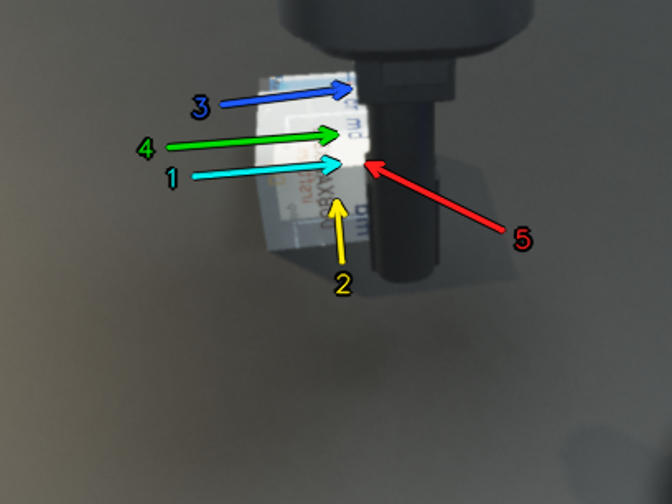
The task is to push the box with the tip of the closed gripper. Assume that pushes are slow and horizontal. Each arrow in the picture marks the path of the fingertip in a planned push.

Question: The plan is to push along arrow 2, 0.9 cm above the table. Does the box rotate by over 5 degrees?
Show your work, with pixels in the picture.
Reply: The push goes from [342, 261] to [336, 201].
In the picture, it goes mostly up.
The center of mass is at [332, 154]. Projected to the push's height, it's at [334, 173].
The push's line passes through the center of mass.
Pushing up, through the center of mass, slides it with almost no turn.
Answer: No
